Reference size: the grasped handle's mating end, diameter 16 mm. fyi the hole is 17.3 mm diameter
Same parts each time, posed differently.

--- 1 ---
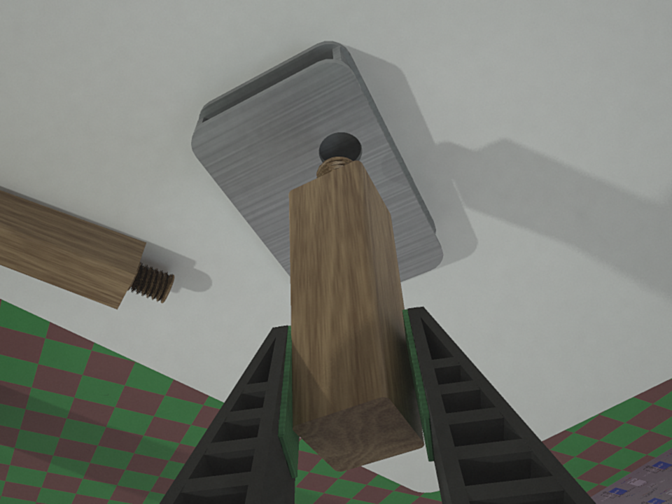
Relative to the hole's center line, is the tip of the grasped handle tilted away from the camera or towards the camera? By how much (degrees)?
0°
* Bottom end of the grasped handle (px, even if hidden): (338, 174)
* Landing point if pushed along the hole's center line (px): (335, 140)
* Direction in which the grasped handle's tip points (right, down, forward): [-0.04, -0.64, 0.76]

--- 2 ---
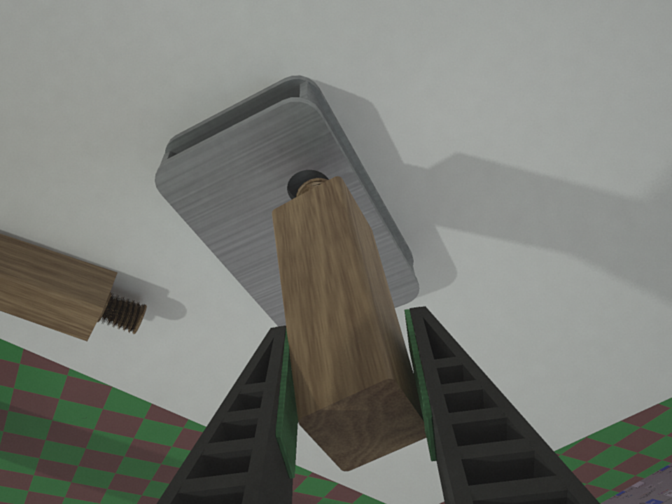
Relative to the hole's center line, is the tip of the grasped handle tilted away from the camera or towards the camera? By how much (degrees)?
Away, 7°
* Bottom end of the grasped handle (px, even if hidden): (317, 196)
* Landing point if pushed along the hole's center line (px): (317, 178)
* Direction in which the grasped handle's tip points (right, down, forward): [-0.13, -0.55, 0.83]

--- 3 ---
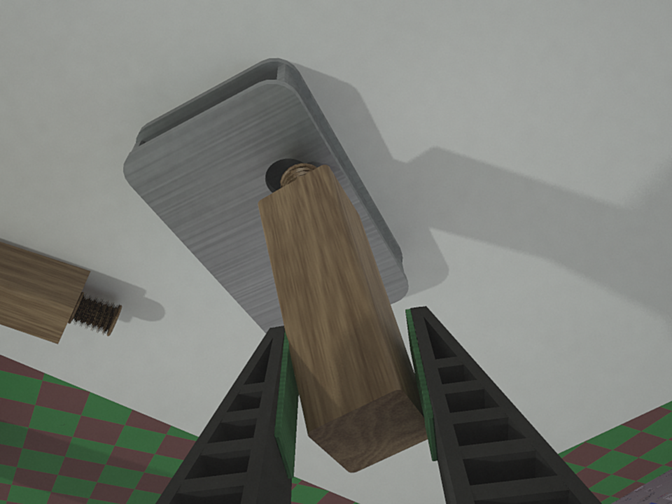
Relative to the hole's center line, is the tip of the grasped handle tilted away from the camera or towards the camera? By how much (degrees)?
Away, 2°
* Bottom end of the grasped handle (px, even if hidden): (302, 181)
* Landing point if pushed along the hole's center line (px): (302, 176)
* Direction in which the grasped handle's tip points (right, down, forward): [-0.19, -0.61, 0.76]
